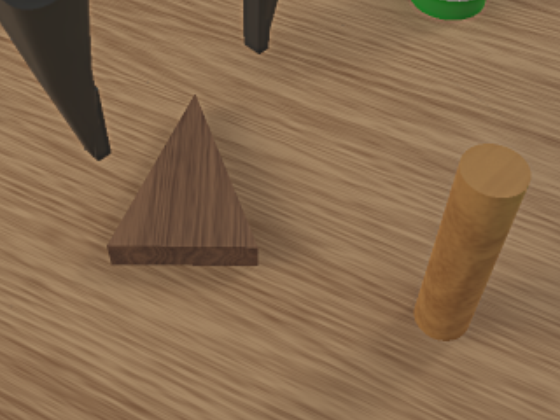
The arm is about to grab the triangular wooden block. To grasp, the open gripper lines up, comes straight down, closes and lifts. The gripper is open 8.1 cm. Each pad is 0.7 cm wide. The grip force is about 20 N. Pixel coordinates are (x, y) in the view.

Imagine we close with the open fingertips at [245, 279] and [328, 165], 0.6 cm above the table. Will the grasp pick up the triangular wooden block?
No.
